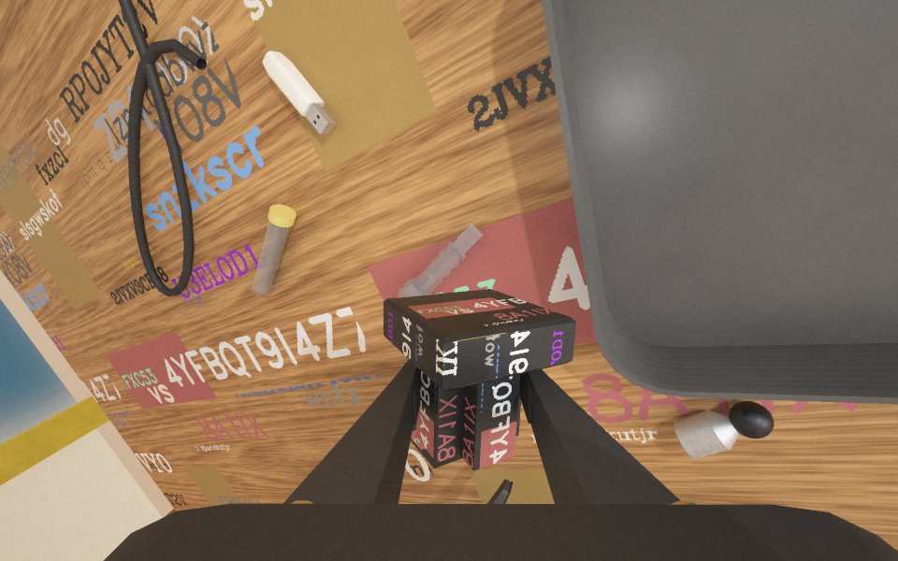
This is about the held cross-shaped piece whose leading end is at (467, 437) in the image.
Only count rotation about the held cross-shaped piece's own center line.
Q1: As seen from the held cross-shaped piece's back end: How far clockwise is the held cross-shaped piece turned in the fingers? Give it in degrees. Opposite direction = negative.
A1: -29.9

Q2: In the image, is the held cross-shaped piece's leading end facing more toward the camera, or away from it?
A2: away
